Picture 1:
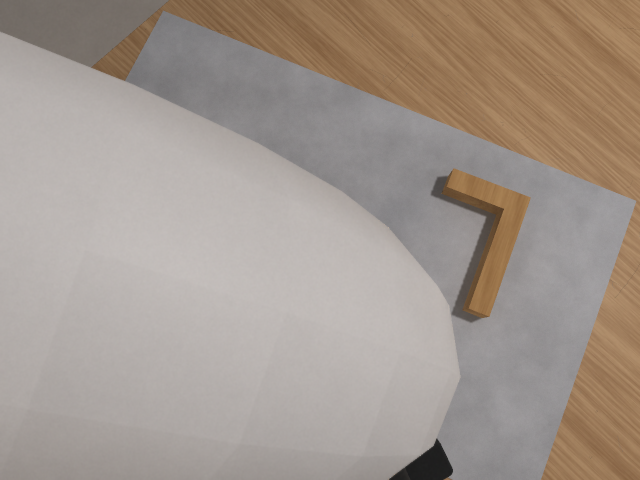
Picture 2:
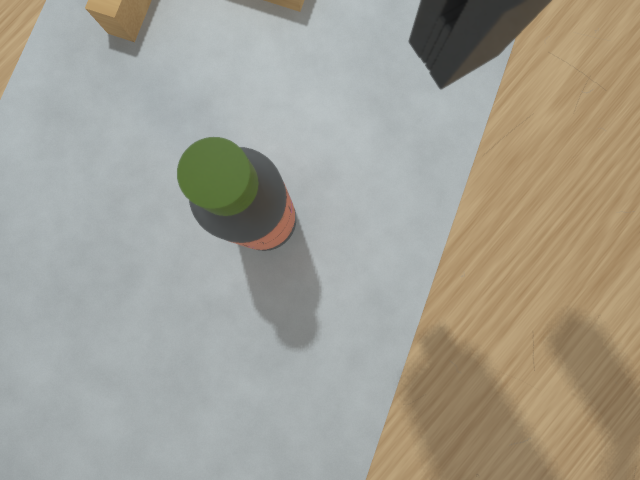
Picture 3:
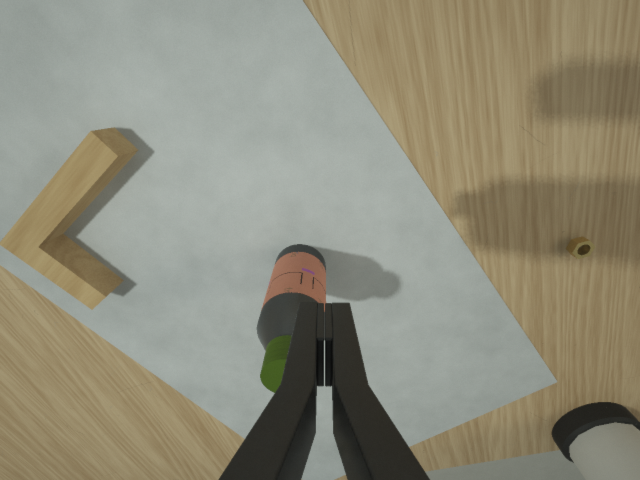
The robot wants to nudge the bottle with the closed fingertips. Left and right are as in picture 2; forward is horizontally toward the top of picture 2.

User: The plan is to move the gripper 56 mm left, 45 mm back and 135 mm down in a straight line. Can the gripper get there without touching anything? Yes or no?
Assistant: No
